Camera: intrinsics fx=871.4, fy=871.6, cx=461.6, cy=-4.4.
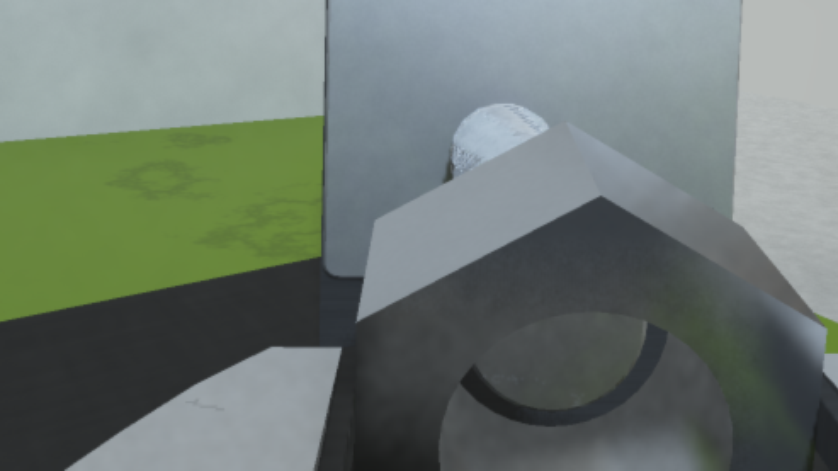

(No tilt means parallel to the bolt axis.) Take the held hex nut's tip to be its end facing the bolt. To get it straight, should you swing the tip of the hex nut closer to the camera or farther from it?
farther
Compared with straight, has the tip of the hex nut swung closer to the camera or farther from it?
closer
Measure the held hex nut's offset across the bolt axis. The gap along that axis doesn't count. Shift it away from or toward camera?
Away
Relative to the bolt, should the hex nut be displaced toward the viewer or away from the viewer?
Away from the viewer
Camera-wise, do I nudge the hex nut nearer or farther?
farther
